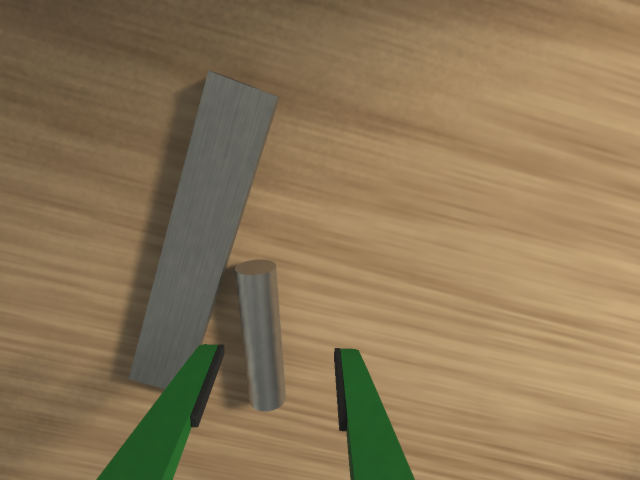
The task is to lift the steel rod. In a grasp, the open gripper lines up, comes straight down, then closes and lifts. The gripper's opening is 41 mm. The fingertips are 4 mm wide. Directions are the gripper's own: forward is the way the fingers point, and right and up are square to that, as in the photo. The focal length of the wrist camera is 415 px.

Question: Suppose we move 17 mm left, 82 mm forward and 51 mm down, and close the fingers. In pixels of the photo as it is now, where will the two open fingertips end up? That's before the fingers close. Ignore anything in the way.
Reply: [227, 343] and [295, 346]

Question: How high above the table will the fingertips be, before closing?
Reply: 22 mm

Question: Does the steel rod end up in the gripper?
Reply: No.

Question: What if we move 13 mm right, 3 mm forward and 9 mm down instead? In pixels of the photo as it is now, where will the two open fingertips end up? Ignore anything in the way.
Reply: [261, 364] and [366, 367]

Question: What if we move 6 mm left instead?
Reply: [208, 348] and [318, 351]

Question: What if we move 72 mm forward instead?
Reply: [251, 272] and [327, 275]

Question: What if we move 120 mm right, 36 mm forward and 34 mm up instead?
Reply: [514, 243] and [606, 247]

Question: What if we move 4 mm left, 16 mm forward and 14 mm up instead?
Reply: [222, 296] and [324, 299]

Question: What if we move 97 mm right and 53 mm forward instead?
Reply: [440, 294] and [521, 297]

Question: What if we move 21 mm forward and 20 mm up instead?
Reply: [234, 277] and [334, 281]

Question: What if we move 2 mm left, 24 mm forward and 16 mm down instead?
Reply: [231, 350] and [324, 353]
